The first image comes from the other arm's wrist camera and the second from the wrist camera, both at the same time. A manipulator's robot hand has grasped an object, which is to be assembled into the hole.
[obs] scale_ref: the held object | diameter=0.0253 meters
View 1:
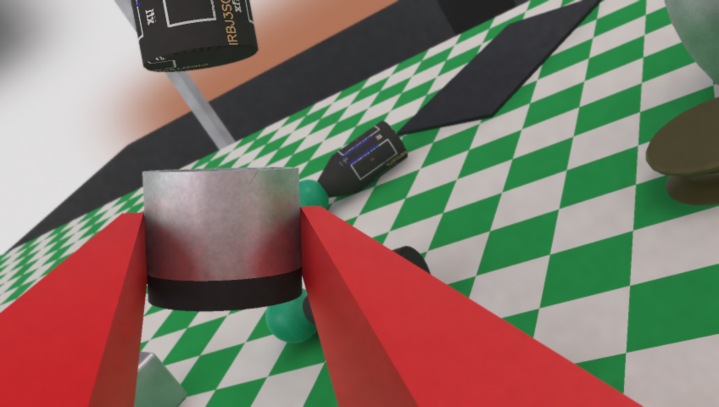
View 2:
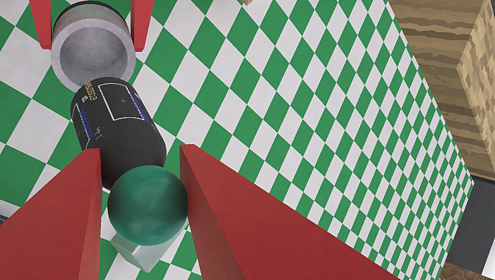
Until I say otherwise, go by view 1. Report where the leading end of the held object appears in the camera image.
[202, 60]
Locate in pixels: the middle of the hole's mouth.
[221, 169]
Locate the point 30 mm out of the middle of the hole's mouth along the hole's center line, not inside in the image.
[216, 25]
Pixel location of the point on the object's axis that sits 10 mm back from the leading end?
[193, 15]
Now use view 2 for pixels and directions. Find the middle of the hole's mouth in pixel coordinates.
[94, 59]
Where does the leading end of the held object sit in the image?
[105, 107]
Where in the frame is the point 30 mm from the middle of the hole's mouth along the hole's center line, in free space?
[97, 89]
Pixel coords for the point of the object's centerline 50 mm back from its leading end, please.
[140, 185]
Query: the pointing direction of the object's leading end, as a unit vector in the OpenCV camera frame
[-0.40, -0.51, 0.76]
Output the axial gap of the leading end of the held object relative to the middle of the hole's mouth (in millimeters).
23.9 mm
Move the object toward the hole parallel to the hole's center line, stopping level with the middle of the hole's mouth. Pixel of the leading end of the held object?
[102, 82]
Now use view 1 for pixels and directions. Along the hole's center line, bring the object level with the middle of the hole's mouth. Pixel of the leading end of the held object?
[206, 169]
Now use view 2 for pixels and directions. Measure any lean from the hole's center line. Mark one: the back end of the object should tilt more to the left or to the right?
left
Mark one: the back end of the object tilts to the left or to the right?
right
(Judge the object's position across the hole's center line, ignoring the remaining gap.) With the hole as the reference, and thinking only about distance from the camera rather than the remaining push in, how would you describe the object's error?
Further from the camera than the target
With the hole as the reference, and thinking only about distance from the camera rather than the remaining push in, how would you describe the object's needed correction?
Closer to the camera
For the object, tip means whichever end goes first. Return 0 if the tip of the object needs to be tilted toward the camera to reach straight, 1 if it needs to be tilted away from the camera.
1
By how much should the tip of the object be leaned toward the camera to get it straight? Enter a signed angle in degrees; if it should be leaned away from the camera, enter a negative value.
-4°
